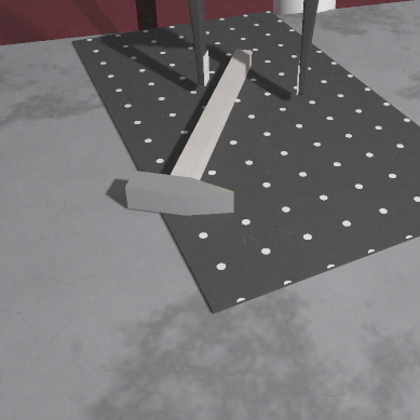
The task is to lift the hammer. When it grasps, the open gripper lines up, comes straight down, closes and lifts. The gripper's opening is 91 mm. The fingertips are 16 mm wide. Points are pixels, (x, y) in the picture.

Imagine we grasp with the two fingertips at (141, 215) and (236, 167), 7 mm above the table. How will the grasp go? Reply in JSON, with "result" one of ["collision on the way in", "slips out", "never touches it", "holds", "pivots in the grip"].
{"result": "holds"}
